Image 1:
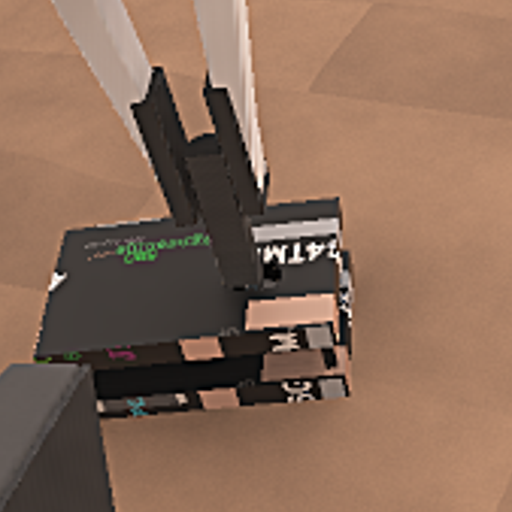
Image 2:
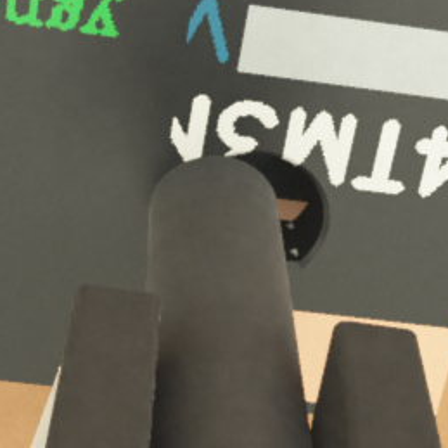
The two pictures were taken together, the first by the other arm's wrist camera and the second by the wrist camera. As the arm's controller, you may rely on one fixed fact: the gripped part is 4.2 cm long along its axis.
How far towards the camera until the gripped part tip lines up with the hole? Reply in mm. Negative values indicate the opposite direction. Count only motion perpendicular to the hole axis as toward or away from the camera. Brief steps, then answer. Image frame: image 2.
Image 2: tip at (213, 212), hole at (251, 220)
Image 1: tip at (243, 277), hole at (256, 277)
Let g be the gap along the axis, d the offset away from image 2's camera, and s the offset to the right in image 2
s ≈ -3.2 mm
In image 2 it looks -1.0 mm out along the axis: 0.52 g + 0.85 d + 0.02 s = -1.0
In image 1 it looks 0.9 mm out along the axis: 0.74 g - 0.67 d - 0.02 s = 0.9
Solving: g = 0.1 mm, d = -1.2 mm
Answer: -1.2

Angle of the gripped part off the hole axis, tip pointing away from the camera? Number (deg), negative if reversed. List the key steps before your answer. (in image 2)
Tip at (213, 212)
20 mm back along its center line: (221, 359)
If it were straight, that would be at (221, 359)
The difference has a component of 0.0 px farther from the camera
At about 11.71 px/mm, that's 0.0 / 11.71 = 0.0 mm
Its tail end leans asin(0.0 / 20) = 0° that way
Answer: 0

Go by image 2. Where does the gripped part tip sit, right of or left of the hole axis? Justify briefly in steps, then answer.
Tip at (213, 212), hole at (251, 220)
Gap along the axis ≈ 0.1 mm
Pushed straight in, it lands at (213, 211)
Its miss has a component of 37.5 px left
Scale that way ≈ 11.8 px/mm
Offset = 37.5 / 11.8 = 3.2 mm
Answer: Left
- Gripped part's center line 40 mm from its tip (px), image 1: (207, 155)
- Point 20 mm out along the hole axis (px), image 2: (267, 367)
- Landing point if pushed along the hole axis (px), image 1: (243, 277)
